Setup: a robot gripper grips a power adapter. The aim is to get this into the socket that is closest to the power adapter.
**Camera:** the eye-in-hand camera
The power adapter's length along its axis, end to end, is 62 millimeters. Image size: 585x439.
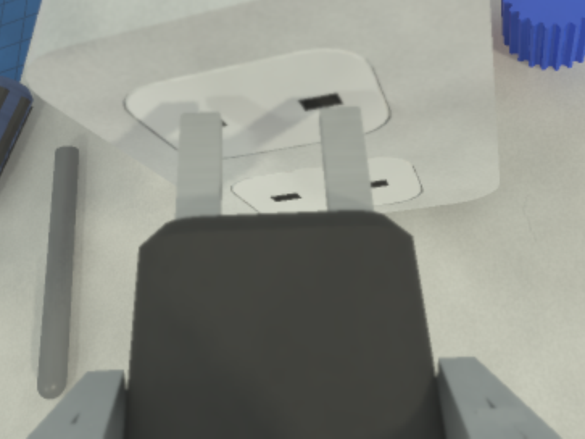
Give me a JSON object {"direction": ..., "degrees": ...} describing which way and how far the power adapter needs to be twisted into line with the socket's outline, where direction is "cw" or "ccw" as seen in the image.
{"direction": "ccw", "degrees": 19}
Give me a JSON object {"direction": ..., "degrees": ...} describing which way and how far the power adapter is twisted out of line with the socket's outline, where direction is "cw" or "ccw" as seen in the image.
{"direction": "cw", "degrees": 19}
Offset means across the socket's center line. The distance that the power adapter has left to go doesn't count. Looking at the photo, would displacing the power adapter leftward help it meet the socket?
Yes
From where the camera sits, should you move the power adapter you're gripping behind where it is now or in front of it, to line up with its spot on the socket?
Behind
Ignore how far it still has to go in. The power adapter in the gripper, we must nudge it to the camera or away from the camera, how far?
Away from the camera, 10 mm.
